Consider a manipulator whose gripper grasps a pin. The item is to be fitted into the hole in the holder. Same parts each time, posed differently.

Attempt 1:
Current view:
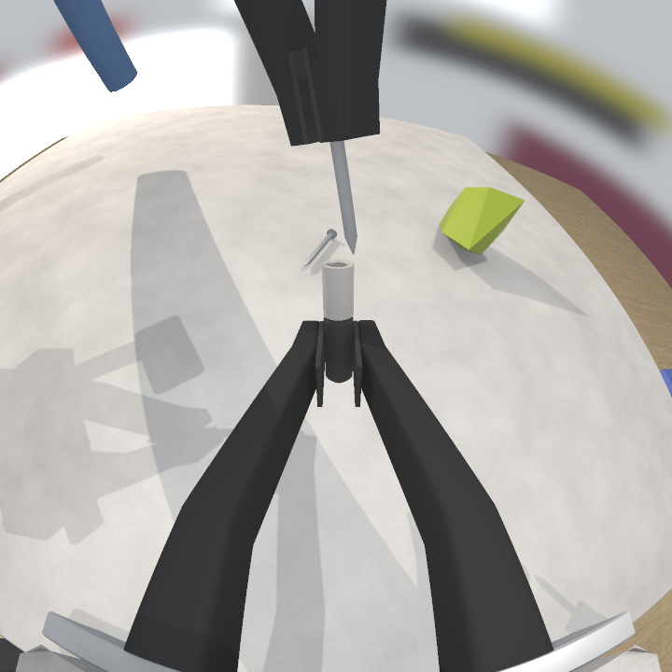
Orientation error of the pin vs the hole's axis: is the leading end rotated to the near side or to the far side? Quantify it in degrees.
Far side, 9°
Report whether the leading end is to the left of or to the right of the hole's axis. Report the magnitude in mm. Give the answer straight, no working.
Right, 5.0 mm
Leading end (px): [353, 253]
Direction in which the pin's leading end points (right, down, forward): [0.15, 0.77, 0.62]

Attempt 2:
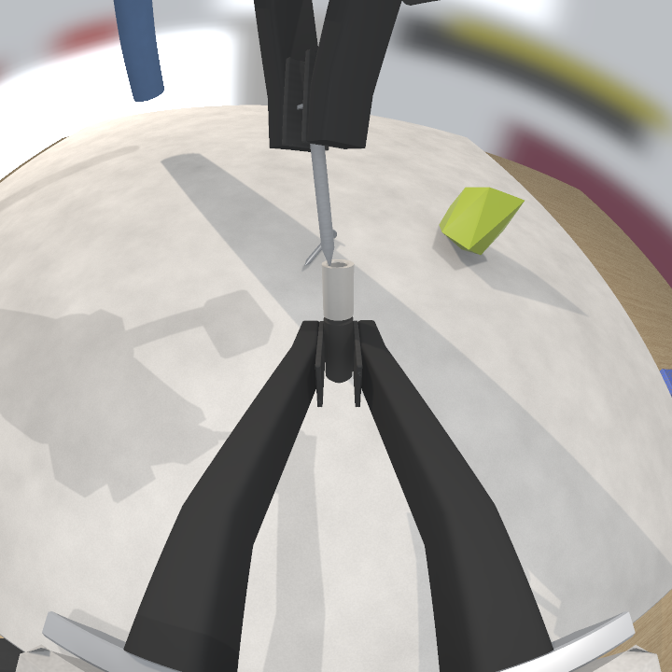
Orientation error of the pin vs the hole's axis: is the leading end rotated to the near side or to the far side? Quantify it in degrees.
Far side, 5°
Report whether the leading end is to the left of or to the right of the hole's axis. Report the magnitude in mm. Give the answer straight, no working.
Left, 2.6 mm
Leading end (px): [329, 265]
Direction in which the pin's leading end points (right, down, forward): [0.09, 0.82, 0.57]

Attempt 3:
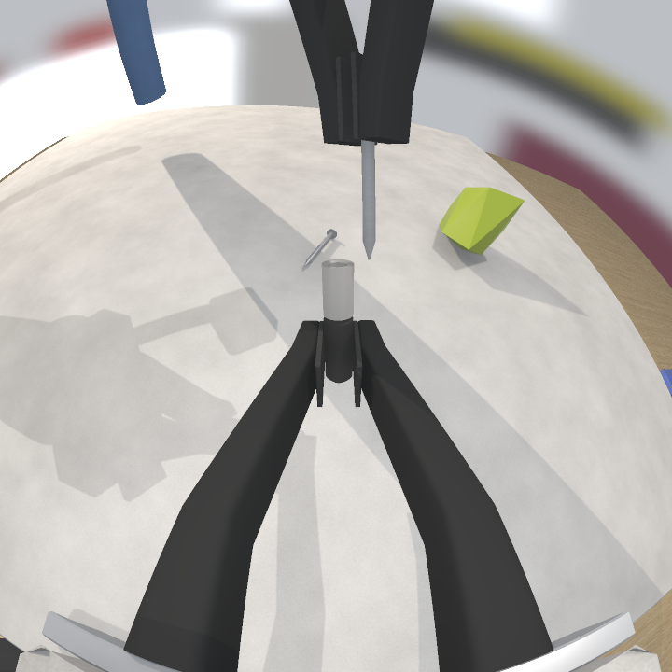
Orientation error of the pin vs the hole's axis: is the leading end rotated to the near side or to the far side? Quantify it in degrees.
Near side, 2°
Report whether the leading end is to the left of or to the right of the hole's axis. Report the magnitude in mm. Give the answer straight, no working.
Right, 10.0 mm
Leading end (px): [369, 259]
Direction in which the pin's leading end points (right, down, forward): [0.03, 0.88, 0.47]

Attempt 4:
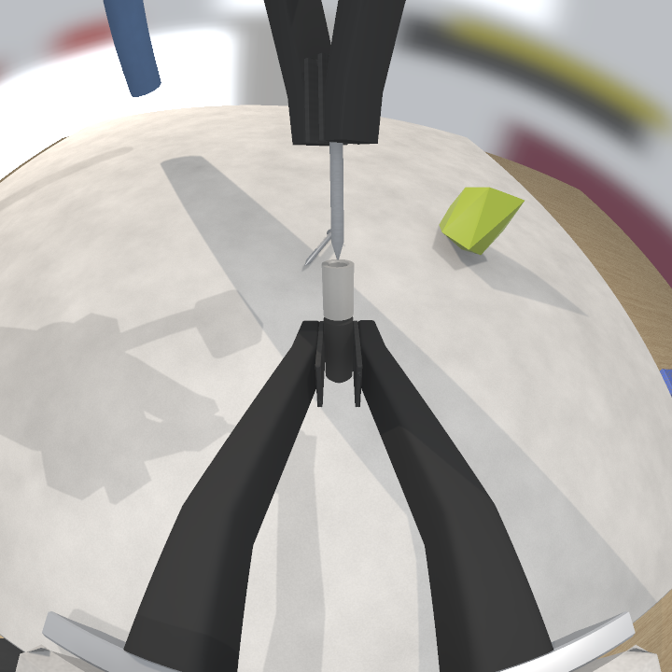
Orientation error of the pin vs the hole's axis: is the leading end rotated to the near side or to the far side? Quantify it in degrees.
0°
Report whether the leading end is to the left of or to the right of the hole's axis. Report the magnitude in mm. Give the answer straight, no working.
0.0 mm
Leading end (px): [337, 259]
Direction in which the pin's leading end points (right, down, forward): [0.01, 0.87, 0.50]

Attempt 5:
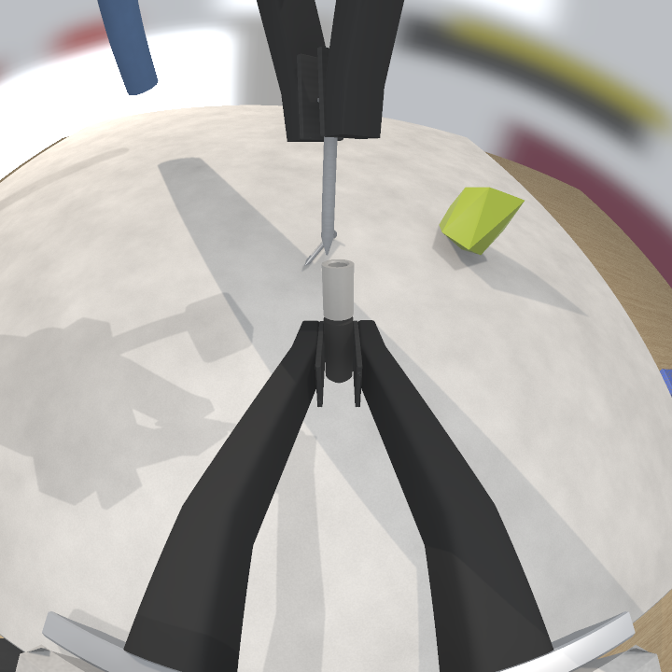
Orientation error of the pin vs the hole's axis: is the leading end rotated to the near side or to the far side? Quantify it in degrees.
Far side, 2°
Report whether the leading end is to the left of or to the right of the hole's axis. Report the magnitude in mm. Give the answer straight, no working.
Left, 3.5 mm
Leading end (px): [326, 255]
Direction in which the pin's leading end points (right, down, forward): [-0.04, 0.85, 0.53]

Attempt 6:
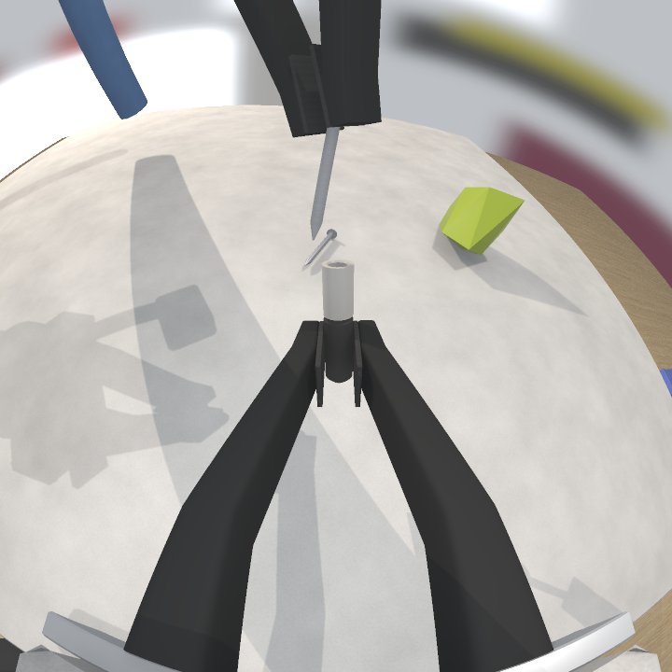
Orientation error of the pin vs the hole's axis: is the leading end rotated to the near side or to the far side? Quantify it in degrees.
Near side, 2°
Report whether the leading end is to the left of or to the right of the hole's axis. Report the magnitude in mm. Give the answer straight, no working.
Left, 7.8 mm
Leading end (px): [313, 240]
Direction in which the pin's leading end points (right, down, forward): [-0.18, 0.88, 0.45]

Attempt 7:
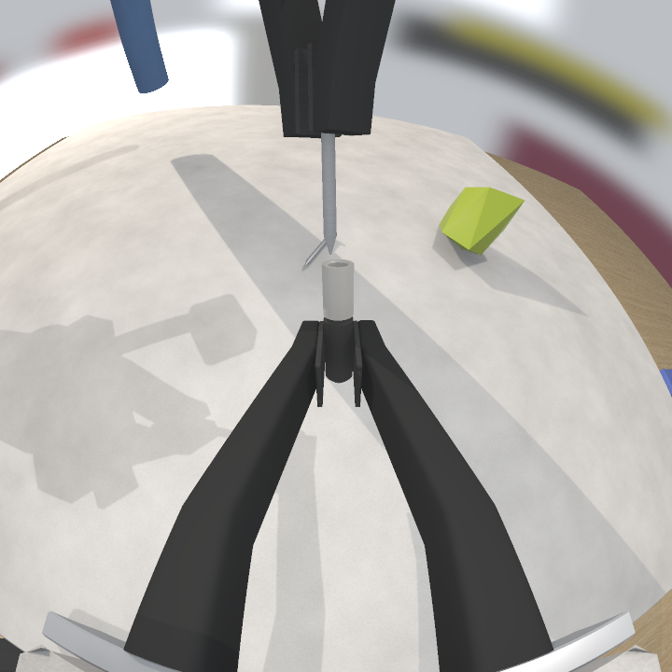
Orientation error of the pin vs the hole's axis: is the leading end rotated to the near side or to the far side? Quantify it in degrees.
0°
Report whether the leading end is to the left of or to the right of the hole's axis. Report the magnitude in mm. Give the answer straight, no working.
Left, 2.3 mm
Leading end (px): [330, 254]
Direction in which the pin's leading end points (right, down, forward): [0.02, 0.87, 0.50]

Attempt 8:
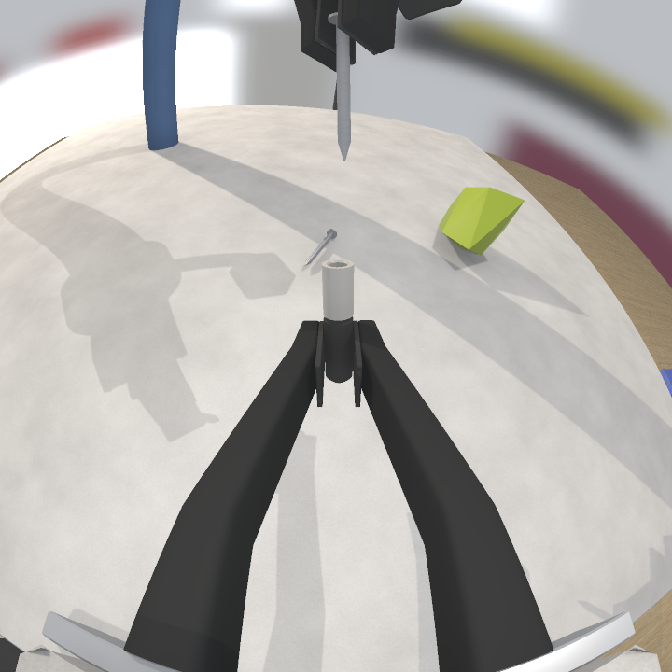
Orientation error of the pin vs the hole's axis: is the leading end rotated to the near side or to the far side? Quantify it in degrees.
0°
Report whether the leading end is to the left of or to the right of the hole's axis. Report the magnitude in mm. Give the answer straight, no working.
Right, 2.4 mm
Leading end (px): [344, 160]
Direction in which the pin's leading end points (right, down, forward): [0.01, 0.87, 0.50]
